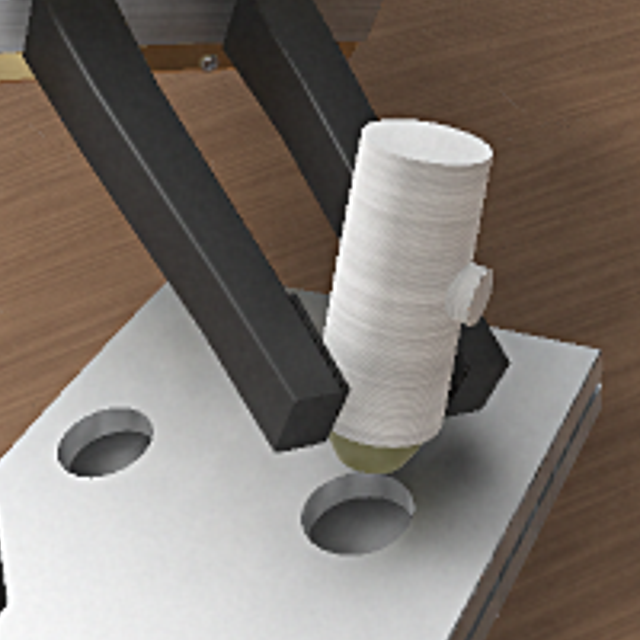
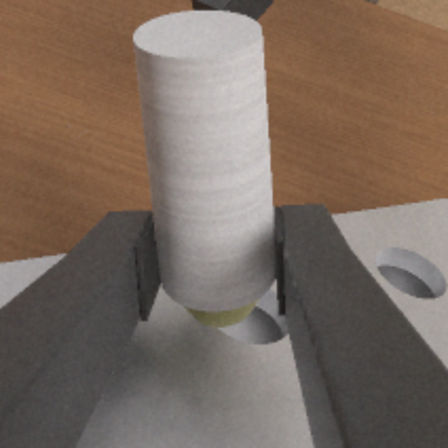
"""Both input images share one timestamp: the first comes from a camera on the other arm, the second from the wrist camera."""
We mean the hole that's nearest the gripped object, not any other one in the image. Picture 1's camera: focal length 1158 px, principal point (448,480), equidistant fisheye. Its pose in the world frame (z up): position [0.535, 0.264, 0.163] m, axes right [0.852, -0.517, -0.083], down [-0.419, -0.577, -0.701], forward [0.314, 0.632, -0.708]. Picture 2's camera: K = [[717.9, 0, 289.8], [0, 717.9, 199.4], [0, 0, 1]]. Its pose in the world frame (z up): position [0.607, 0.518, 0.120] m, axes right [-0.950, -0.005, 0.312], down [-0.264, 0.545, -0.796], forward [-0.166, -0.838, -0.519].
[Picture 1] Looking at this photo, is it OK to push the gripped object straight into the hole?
Not yet. Tilt the gripped object's top 17° to the left and 8° nearer to the camera, pivoting on its tip. Shift the gripped object 4 mm to the left and 9 mm nearer to the camera. Then slide it straight in.
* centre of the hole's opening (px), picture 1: (357,512)
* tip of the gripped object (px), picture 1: (370,453)
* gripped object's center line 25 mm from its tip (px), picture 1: (392,330)
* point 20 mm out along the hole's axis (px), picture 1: (340,429)
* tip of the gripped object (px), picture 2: (221,305)
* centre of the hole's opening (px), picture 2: (249,310)
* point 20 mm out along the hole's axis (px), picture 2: (276,240)
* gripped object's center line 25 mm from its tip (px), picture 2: (213,206)
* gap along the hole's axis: 5 mm
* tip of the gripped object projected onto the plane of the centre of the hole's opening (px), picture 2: (215,323)
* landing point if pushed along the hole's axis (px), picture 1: (373,474)

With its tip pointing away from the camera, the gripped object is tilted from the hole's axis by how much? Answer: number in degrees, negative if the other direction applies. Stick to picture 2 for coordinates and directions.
5

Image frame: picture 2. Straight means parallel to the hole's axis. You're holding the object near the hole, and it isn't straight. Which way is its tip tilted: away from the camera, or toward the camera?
away
